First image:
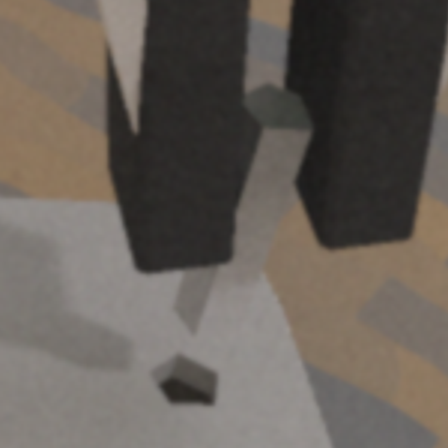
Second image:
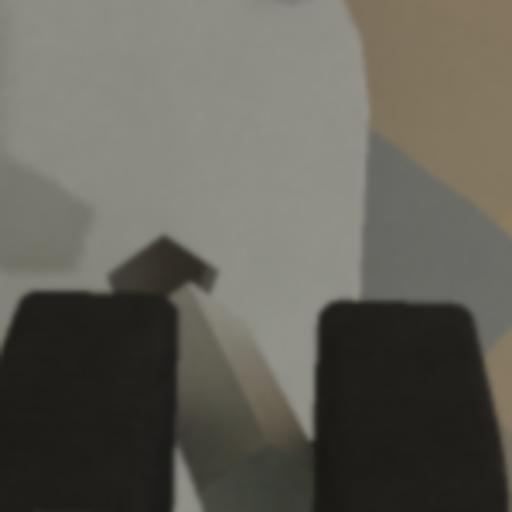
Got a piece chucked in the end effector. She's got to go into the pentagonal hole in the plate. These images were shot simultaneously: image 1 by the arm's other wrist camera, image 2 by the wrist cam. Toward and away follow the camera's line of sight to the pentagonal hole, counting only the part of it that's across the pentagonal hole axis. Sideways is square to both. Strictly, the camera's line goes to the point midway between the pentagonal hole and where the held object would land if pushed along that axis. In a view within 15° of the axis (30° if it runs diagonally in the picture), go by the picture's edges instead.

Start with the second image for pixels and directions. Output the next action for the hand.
It's lined up and straight, so push it straight in.
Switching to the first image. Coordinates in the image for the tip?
[209, 317]
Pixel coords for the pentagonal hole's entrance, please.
[186, 381]
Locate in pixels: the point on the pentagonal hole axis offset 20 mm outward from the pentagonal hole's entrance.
[239, 223]
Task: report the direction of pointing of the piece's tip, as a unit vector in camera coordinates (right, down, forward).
[-0.21, 0.73, 0.65]
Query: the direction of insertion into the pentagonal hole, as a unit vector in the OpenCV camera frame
[-0.21, 0.73, 0.65]
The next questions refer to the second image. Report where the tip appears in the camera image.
[187, 337]
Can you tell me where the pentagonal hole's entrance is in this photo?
[163, 289]
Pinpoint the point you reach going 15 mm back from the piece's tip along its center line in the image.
[233, 436]
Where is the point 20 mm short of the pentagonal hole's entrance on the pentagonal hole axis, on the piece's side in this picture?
[219, 408]
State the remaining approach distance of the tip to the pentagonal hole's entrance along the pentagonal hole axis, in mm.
9 mm
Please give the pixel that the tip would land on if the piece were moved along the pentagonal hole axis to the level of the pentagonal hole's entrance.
[165, 290]
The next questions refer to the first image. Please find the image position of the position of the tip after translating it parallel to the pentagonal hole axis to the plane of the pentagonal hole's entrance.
[187, 381]
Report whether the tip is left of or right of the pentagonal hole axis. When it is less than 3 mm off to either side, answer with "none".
none
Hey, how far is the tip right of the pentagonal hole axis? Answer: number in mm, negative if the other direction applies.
0
